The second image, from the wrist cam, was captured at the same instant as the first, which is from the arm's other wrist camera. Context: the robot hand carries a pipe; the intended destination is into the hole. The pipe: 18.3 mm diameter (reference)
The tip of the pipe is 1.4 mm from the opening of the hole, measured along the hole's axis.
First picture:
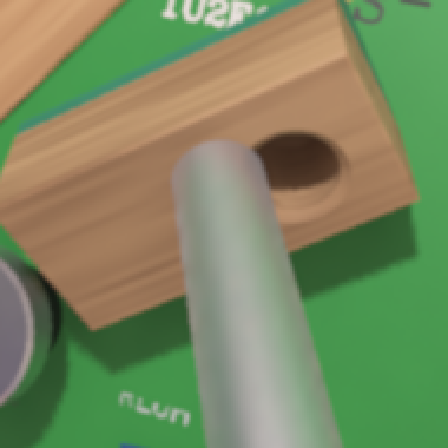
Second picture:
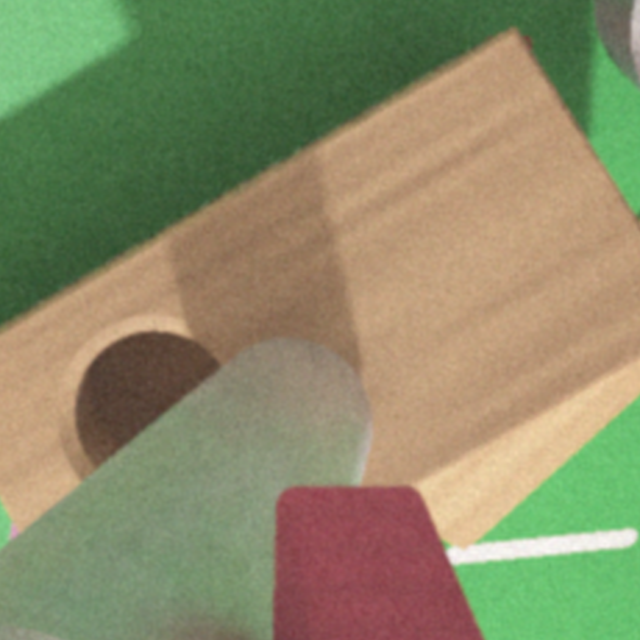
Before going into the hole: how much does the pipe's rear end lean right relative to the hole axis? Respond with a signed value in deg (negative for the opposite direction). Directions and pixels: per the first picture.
8
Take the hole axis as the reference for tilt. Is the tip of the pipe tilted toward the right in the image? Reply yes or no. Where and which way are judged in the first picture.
no
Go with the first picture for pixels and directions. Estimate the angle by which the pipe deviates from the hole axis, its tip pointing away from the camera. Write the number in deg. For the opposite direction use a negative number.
-1
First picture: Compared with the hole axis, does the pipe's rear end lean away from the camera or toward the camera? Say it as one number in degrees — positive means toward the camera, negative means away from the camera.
-1
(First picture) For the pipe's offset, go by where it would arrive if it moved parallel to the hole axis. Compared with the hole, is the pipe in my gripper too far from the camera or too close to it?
It's too close to the camera.
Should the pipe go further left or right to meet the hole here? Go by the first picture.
right
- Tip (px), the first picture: (218, 179)
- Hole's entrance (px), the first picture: (294, 178)
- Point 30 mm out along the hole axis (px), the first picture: (304, 279)
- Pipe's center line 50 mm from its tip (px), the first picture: (258, 373)
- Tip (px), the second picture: (290, 420)
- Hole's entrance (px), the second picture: (155, 415)
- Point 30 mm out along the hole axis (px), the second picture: (143, 463)
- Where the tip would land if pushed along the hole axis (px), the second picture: (289, 418)
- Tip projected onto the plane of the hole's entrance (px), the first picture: (218, 174)
